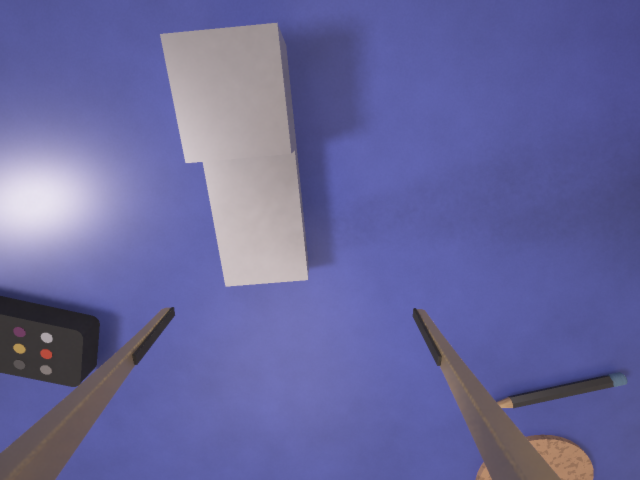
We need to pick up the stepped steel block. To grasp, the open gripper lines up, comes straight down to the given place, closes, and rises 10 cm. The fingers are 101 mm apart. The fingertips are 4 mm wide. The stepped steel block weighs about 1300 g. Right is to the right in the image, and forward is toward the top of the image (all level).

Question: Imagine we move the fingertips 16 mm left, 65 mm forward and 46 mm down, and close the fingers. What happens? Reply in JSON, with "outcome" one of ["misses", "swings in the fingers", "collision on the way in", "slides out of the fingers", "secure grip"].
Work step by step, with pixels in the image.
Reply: Open fingertips: [161, 148] and [366, 149]
Their height above the table: 24 mm
Way in: clear.
The fingers overlap it by 17 mm from their tips.
Width at the pads: 48 mm
Once gripped, the pads press on it head-on.
Weight: about 1300 g
Center of mass: [247, 149], 6 mm horizontally from the middle of where it's gripped
The pads can hold that.
Answer: {"outcome": "secure grip"}

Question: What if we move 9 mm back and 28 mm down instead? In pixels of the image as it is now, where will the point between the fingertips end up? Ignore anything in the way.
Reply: [298, 299]

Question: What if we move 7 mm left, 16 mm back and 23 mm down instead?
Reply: [283, 317]

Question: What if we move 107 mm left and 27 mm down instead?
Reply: [82, 285]

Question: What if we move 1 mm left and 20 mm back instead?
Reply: [293, 351]

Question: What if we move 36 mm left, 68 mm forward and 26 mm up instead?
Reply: [160, 149]

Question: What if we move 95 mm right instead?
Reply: [517, 311]

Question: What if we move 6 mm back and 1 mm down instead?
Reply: [294, 321]
